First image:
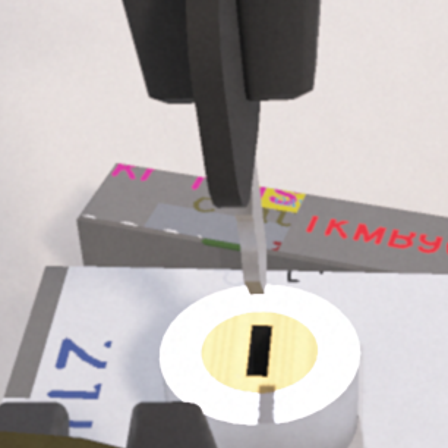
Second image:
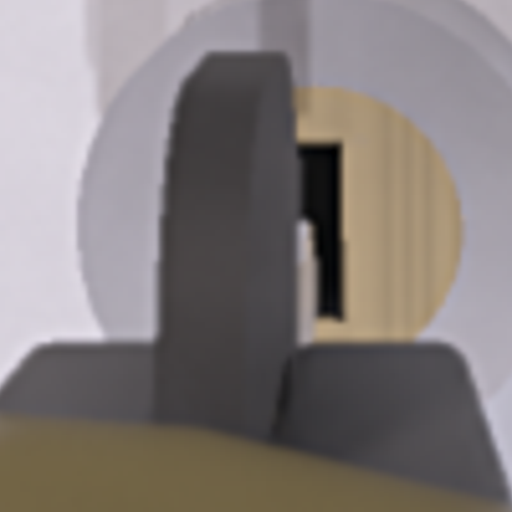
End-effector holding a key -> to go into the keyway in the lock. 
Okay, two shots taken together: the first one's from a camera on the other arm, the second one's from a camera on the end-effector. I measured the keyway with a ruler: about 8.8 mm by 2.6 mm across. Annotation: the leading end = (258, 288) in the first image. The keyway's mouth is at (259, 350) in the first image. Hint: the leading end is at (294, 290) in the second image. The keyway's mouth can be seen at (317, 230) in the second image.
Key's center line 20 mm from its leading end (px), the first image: (240, 146)
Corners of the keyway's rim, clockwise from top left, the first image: (251, 324), (273, 325), (268, 377), (245, 376)
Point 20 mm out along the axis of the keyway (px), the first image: (253, 215)
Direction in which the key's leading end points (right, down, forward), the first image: [0.11, 0.76, 0.64]
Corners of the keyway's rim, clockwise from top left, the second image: (289, 139), (343, 139), (344, 321), (290, 320)
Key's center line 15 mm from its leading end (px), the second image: (270, 356)
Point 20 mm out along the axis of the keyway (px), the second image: (264, 325)
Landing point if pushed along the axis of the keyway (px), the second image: (315, 250)
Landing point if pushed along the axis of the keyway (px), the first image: (260, 344)
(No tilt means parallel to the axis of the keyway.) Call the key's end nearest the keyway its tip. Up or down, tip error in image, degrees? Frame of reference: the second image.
Down 2°
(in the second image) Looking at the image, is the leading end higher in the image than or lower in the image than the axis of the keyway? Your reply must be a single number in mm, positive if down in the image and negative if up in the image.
1.0
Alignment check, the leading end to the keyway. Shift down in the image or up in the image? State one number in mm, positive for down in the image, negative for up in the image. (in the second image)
-1.0
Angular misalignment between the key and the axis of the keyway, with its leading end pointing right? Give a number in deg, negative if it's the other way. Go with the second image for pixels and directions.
-3
